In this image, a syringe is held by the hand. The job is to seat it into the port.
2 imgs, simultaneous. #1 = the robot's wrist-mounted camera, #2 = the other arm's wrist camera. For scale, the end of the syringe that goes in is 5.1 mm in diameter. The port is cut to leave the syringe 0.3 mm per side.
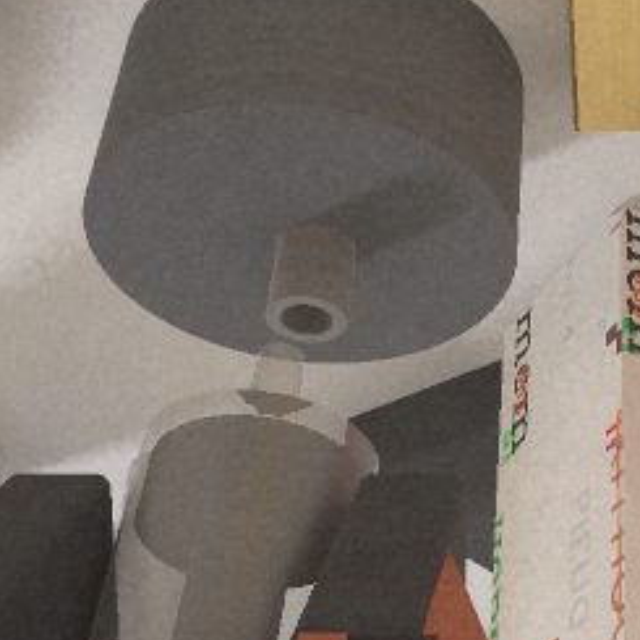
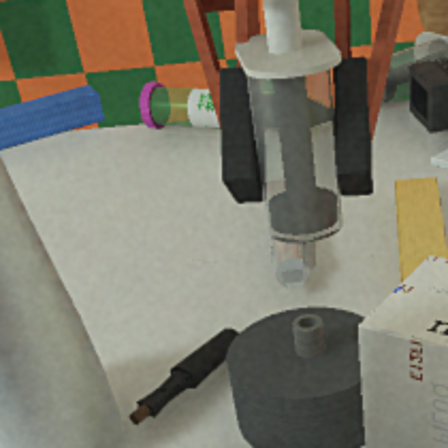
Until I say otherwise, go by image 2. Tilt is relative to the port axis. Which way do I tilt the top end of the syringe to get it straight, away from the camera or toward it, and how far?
Toward the camera, 4 degrees
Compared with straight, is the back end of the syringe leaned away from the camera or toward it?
Away from the camera
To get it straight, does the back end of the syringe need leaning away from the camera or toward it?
Toward the camera
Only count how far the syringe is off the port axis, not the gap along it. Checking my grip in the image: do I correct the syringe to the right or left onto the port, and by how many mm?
Left, 2.2 mm
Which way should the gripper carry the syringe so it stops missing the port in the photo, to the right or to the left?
It should carry it to the left.
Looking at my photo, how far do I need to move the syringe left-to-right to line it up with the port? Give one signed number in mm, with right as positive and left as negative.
-2.2 mm
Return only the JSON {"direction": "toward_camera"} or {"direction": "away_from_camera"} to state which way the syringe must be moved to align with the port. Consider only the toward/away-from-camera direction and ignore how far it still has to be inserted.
{"direction": "toward_camera"}
